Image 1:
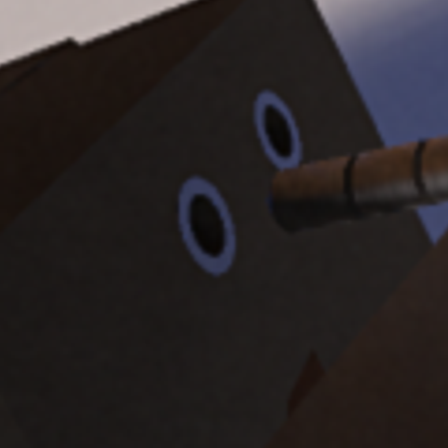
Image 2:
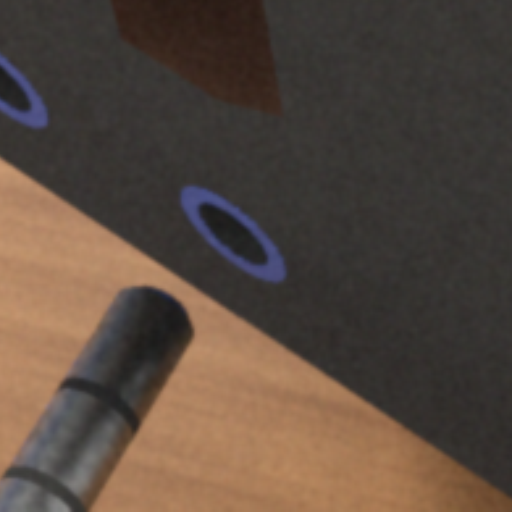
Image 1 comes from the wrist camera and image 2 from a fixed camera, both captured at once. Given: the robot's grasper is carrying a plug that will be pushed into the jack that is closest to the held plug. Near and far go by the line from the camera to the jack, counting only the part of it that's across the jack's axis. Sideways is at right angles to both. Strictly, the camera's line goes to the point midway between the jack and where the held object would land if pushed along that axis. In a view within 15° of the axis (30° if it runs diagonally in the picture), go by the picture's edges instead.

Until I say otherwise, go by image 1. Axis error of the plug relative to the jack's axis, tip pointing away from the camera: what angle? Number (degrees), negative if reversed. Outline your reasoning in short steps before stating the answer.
If it were straight, the plug would be seen about 65° from end-on
It's seen about 56° from end-on
Its back end leans 65 - 56 = 9° towards the camera, so its tip points away from the camera
Answer: +9
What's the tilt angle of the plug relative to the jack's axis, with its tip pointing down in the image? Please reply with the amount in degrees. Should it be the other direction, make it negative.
-8
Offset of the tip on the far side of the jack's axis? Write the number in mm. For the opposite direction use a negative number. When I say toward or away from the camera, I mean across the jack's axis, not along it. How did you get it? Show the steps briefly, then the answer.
Image 1: tip at (281, 202), jack at (207, 225)
Image 2: tip at (161, 305), jack at (233, 234)
Let g be the gap along the axis, d the offset away from image 1's camera, and s the offset downward in image 1
s ≈ 0.5 mm
In image 1 it looks 7.0 mm out along the axis: 0.89 g + 0.46 d = 7.0
In image 2 it looks -0.5 mm across the axis (right is positive): -1.0 d - 0.09 s = -0.5
Solving: g = 7.6 mm, d = 0.5 mm
Answer: +0.5
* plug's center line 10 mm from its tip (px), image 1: (370, 184)
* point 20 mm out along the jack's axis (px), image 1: (391, 154)
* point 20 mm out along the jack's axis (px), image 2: (53, 442)
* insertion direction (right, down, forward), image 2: [0.58, -0.64, 0.49]
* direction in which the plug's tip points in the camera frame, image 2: [0.41, -0.66, 0.63]
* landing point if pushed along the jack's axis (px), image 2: (229, 227)
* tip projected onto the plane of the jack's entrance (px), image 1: (210, 229)
